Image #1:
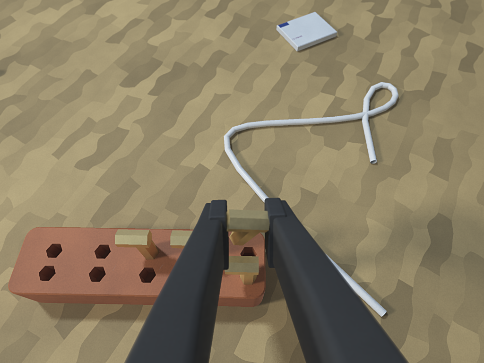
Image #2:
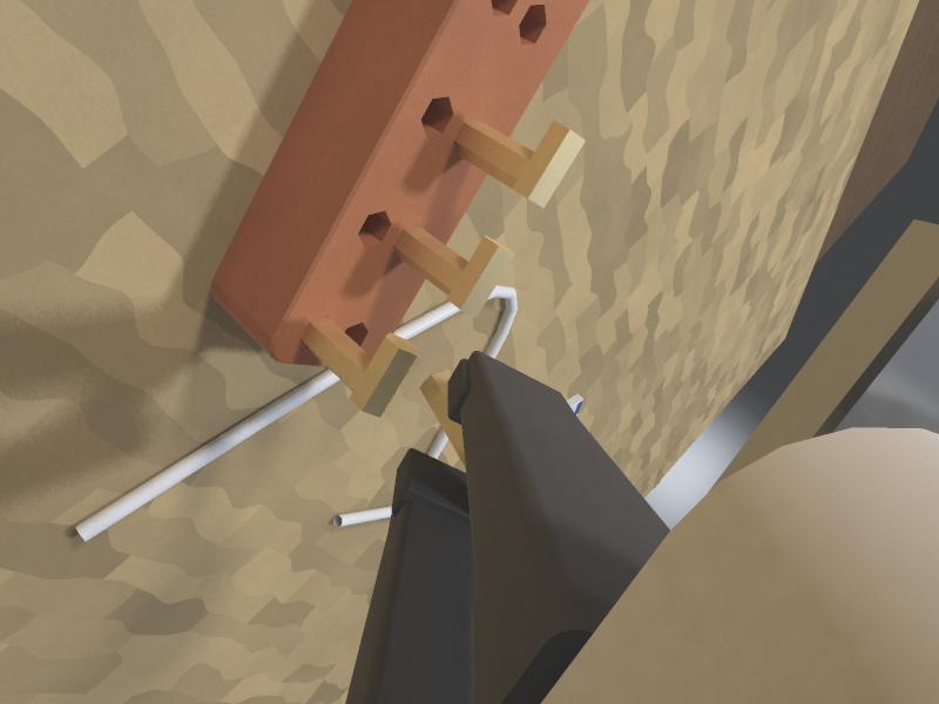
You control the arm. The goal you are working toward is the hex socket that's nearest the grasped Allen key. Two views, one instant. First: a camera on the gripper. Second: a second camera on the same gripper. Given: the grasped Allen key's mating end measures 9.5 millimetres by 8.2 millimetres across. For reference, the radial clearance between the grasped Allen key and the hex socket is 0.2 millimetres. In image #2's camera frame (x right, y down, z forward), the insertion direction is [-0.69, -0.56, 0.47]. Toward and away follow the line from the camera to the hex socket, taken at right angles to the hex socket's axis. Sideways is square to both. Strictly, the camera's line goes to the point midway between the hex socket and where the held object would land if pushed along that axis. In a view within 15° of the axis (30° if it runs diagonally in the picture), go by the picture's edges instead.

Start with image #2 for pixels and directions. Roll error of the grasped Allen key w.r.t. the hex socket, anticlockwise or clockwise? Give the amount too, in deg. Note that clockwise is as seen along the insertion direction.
Anticlockwise, 3°
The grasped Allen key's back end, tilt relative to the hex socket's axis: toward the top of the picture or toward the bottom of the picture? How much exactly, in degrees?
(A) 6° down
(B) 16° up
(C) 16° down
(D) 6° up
C
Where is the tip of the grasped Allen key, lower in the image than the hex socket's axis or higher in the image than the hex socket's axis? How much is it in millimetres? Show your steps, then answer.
Tip at (436, 381), hex socket at (353, 338)
Gap along the axis ≈ 28.0 mm
Pushed straight in, it lands at (364, 318)
Its miss has a component of 21.6 px toward the top of the picture
Scale that way ≈ 3.87 px/mm
Offset = 21.6 / 3.87 = 5.6 mm
Final answer: Higher, 5.6 mm
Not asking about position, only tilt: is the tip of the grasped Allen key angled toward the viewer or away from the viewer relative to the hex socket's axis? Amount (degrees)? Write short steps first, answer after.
If it were straight, the grasped Allen key would be seen about 62° from end-on
It's seen about 59° from end-on
Its back end leans 62 - 59 = 3° toward the viewer, so its tip points away from the viewer
Final answer: Away, 3°
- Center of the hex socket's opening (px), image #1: (248, 254)
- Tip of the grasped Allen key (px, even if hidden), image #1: (237, 237)
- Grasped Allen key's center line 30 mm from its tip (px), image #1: (253, 224)
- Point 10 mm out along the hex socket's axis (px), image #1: (248, 248)
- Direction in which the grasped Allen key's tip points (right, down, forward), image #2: [-0.47, -0.72, 0.52]
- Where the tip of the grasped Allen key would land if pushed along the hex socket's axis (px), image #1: (238, 254)
